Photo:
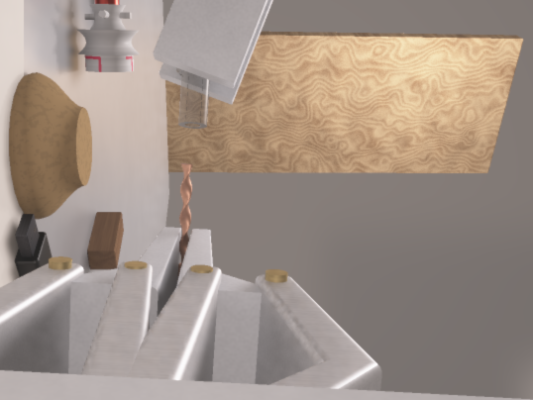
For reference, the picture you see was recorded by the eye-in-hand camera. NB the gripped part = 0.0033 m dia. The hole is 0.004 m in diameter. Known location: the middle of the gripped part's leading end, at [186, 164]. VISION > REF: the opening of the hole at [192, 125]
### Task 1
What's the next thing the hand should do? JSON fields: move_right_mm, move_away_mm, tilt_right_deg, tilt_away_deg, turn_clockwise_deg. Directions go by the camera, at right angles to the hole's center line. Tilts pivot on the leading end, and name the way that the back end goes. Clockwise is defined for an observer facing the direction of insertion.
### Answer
{"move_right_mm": 0.9, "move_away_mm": -3.4, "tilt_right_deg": -2, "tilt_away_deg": -22, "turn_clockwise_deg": 0}
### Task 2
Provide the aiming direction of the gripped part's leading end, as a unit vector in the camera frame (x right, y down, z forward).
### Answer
[0.05, -0.97, -0.25]
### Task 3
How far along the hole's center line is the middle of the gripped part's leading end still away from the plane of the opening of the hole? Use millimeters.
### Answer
10.2 mm
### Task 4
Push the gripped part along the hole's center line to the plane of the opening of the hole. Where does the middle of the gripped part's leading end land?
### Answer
[189, 127]
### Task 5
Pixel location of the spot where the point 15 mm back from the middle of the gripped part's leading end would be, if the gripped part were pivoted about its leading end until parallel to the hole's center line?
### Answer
[183, 218]
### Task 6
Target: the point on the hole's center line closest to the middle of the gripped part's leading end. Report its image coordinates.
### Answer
[190, 162]
